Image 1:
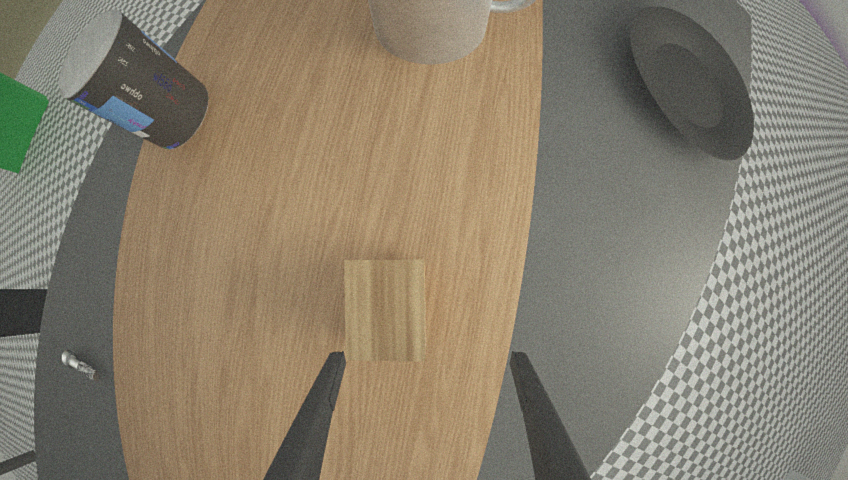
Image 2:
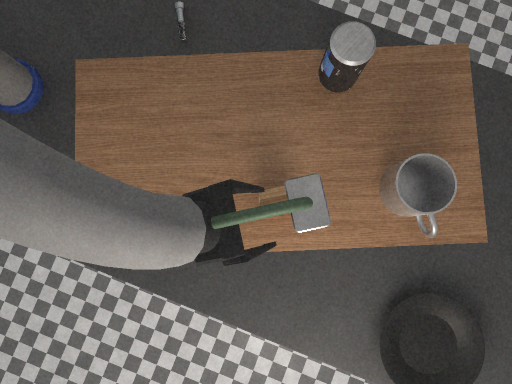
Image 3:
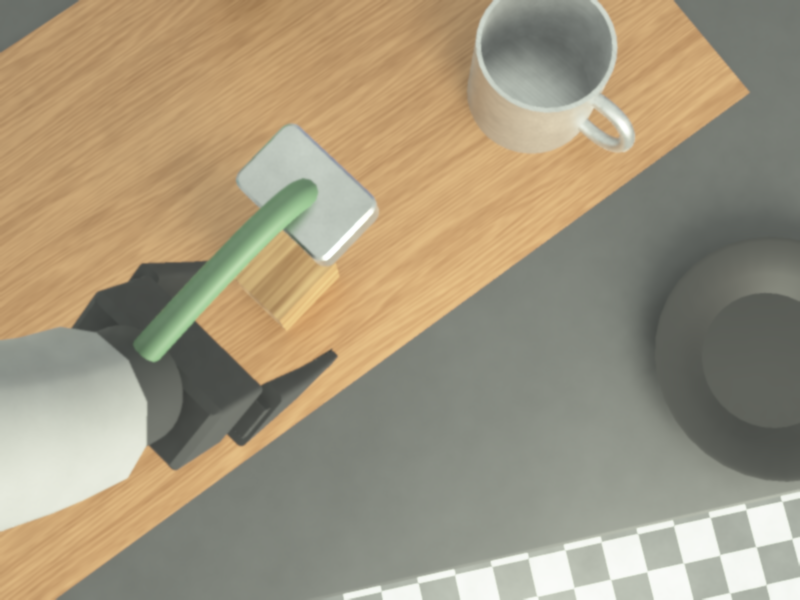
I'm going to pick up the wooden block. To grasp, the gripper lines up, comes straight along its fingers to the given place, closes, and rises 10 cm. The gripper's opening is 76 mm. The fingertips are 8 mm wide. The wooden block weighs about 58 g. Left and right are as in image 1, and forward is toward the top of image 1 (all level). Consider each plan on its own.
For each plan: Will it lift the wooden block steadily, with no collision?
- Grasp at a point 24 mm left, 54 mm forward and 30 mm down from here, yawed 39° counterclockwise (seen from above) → No.
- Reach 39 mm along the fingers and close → No.
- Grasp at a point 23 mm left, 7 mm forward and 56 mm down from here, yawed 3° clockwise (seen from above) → Yes.
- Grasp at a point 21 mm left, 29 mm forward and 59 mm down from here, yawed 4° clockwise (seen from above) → Yes.
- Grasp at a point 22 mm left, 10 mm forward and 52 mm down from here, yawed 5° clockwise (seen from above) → Yes.
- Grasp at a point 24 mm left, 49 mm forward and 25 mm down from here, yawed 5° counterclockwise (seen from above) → Yes.
